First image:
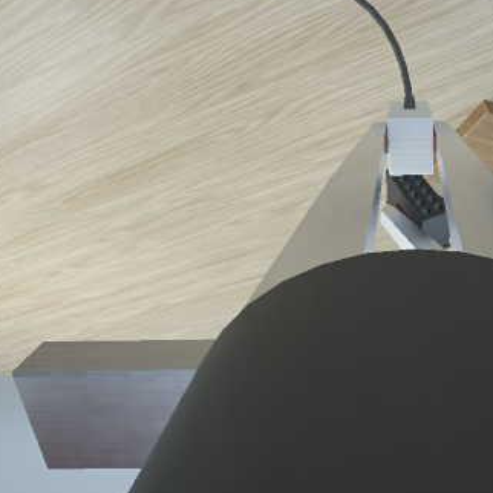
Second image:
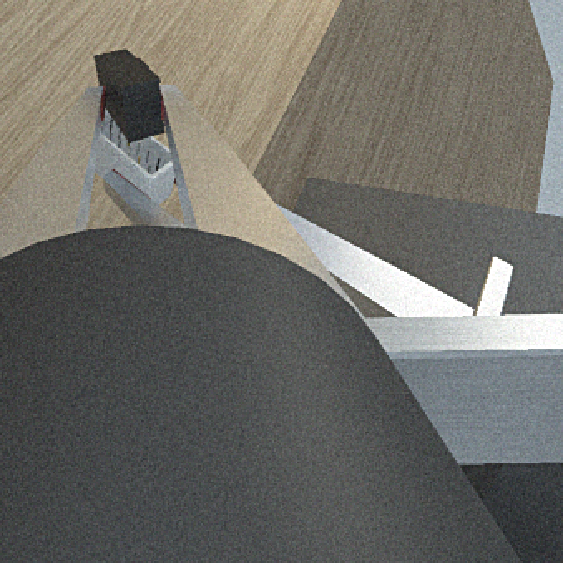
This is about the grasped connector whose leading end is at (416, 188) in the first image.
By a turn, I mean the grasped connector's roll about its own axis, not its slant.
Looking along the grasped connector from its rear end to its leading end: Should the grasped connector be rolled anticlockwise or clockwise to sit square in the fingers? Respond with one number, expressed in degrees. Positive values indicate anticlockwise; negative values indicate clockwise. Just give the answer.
-18.0
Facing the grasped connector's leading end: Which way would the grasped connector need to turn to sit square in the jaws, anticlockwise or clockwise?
Anticlockwise
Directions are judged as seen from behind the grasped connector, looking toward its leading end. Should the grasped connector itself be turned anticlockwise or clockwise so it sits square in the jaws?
Clockwise
